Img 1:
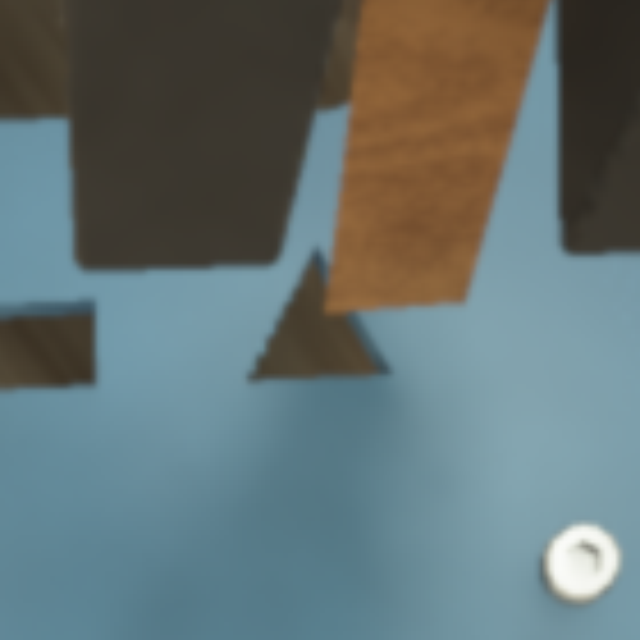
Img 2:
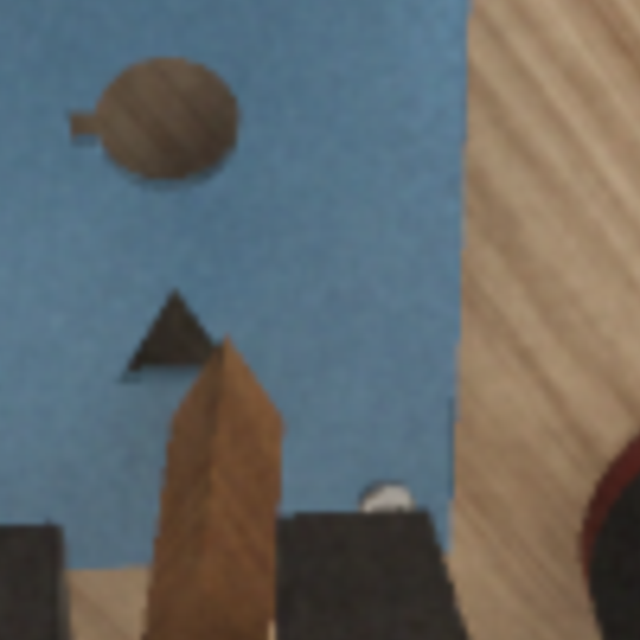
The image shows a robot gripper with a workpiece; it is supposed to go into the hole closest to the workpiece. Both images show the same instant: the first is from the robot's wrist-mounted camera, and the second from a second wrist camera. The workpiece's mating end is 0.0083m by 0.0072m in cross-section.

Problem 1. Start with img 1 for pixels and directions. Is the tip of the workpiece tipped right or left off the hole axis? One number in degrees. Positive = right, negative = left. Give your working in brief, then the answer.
Tip at (393, 270)
20 mm back along its center line: (429, 86)
If it were straight, that would be at (467, 83)
The difference has a component of 34.8 px left
At about 20.0 px/mm, that's 34.8 / 20.0 = 1.7 mm
Its back end leans asin(1.7 / 20) = 5° that way, so its tip points right
Answer: 5
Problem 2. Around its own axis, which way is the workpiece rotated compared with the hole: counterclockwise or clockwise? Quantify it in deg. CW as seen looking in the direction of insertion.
0°
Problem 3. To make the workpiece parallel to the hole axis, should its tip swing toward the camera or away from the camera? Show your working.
Tip at (393, 270)
20 mm back along its center line: (429, 86)
If it were straight, that would be at (467, 83)
The difference has a component of 14.3 px toward the camera
At about 21.01 px/mm, that's 14.3 / 21.01 = 0.7 mm
Its back end leans asin(0.7 / 20) = 2° that way, so its tip points away from the camera
Answer: Toward
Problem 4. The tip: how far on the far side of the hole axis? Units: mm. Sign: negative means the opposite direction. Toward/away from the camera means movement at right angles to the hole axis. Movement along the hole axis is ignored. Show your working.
Img 1: tip at (393, 270), hole at (318, 333)
Img 2: tip at (227, 387), hole at (177, 350)
Let g be the gap along the axis, d the offset away from img 1's camera, and s the offset to the right in img 1
s ≈ 3.1 mm
In img 1 it looks 4.5 mm out along the axis: 0.4 g + 0.91 d - 0.02 s = 4.5
In img 2 it looks 2.9 mm out along the axis: 0.51 g - 0.8 d + 0.32 s = 2.9
Solving: g = 6.9 mm, d = 2.0 mm
Answer: 2.0
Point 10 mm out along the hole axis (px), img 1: (342, 259)
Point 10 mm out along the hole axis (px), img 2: (180, 420)
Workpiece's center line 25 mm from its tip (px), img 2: (207, 593)
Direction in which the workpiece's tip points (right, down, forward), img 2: [0.08, -0.52, 0.85]
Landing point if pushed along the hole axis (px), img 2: (223, 340)
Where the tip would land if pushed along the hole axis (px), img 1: (373, 320)
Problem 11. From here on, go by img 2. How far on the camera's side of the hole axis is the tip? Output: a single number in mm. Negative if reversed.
0.6
